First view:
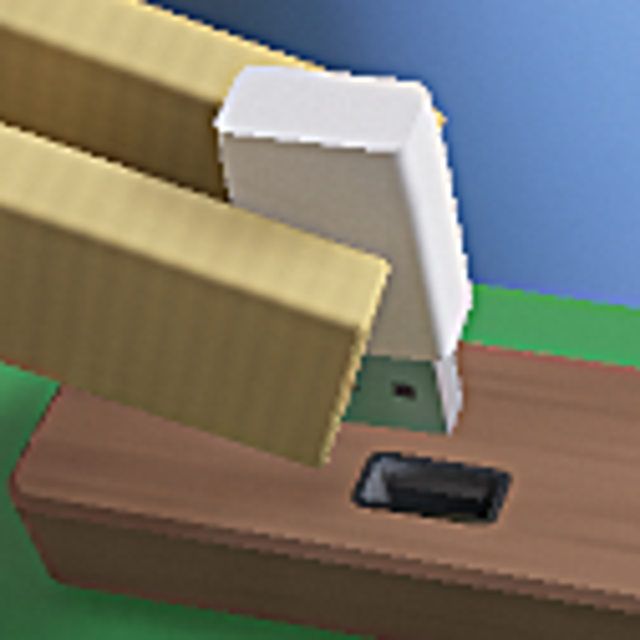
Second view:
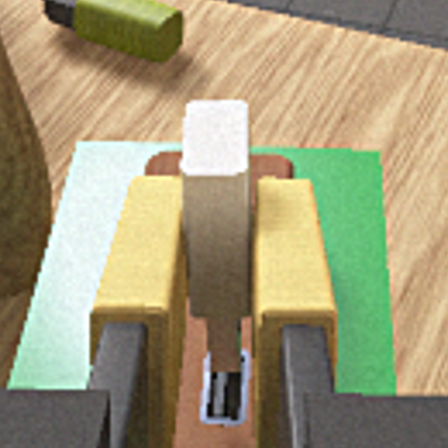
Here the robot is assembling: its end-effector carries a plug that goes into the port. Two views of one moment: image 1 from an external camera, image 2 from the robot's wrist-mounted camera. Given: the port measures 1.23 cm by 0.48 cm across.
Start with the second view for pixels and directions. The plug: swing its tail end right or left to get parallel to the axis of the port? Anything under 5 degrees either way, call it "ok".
ok

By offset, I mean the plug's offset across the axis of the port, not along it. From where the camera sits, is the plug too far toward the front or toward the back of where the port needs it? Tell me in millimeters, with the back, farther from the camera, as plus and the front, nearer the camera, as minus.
-1.7 mm

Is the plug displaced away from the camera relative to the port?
No

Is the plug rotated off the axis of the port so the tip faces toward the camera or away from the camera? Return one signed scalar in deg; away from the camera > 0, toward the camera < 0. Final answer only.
-1.4
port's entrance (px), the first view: (431, 488)
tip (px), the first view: (391, 410)
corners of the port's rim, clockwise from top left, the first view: (377, 458), (502, 478), (486, 519), (360, 498)
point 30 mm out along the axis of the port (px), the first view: (372, 268)
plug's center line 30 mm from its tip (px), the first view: (335, 165)
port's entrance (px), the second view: (225, 385)
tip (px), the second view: (225, 341)
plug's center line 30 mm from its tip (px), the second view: (217, 174)
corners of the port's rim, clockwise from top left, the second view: (212, 353), (244, 354), (239, 420), (206, 418)
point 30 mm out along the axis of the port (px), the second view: (222, 235)
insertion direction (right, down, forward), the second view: [0.01, 0.83, 0.56]
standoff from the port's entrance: 0.0114 m
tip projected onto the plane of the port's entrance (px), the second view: (226, 394)
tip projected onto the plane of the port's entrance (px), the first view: (413, 488)
